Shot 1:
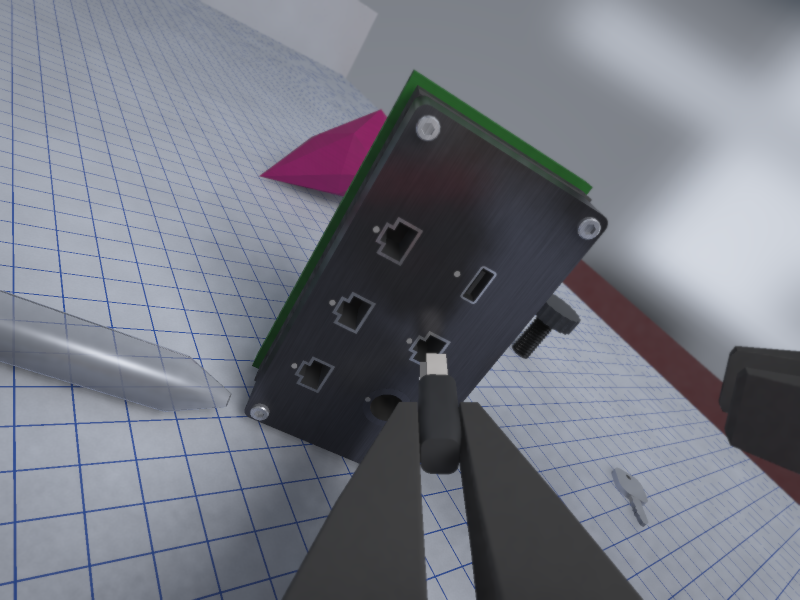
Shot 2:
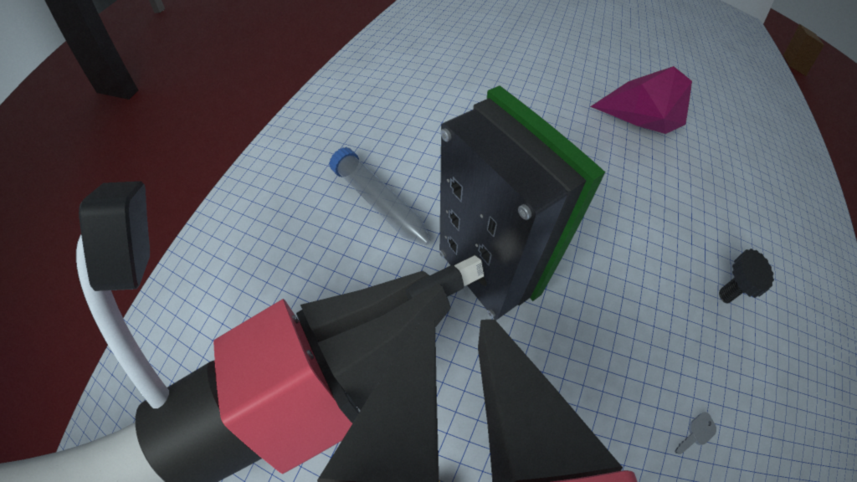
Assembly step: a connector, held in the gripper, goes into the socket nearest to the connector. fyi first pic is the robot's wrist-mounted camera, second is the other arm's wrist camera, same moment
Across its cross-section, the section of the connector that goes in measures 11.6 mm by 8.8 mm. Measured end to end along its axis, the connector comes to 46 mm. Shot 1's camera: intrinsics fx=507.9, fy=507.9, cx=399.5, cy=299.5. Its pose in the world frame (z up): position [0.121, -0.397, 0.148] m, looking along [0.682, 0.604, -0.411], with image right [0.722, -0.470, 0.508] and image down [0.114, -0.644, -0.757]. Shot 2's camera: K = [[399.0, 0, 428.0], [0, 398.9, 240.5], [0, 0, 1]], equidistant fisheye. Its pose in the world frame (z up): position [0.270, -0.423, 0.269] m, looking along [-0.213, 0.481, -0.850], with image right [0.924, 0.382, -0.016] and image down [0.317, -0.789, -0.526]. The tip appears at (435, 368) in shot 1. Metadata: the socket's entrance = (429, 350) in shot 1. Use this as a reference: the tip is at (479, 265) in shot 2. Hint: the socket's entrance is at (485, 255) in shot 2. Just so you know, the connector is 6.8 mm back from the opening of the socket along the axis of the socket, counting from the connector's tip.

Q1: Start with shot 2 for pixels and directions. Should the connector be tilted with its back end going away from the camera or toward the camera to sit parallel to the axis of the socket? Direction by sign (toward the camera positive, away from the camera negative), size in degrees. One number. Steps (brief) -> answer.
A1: If it were straight, the connector would be seen about 69° from end-on
It's seen about 67° from end-on
Its back end leans 69 - 67 = 2° toward the camera, so its tip points away from the camera
So: -2
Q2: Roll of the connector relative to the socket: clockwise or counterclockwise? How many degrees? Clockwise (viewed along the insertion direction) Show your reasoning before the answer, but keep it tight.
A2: Across its tip, its midline runs from (478, 257) to (481, 273)
Matched to the socket, that would run from (481, 260) to (478, 270)
So it's rolled about 31° counterclockwise
So: counterclockwise, 31 degrees
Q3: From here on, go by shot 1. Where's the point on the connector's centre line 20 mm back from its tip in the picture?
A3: (437, 400)
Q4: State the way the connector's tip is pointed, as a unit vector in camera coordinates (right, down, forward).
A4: [0.04, -0.39, 0.92]
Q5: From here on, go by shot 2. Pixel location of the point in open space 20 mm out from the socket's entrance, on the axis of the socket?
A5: (458, 272)
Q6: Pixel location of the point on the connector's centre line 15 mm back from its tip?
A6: (458, 276)
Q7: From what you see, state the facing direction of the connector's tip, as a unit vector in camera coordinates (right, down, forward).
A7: [0.87, -0.39, 0.30]
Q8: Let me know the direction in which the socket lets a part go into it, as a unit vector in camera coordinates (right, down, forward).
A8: [0.82, -0.49, 0.29]
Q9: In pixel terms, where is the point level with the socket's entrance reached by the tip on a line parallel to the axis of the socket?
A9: (488, 259)
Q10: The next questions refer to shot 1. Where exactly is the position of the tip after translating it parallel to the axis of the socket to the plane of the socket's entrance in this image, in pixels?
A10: (434, 356)
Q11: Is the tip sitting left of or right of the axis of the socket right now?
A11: right
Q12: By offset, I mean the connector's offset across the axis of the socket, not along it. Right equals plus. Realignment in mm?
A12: -1.5 mm
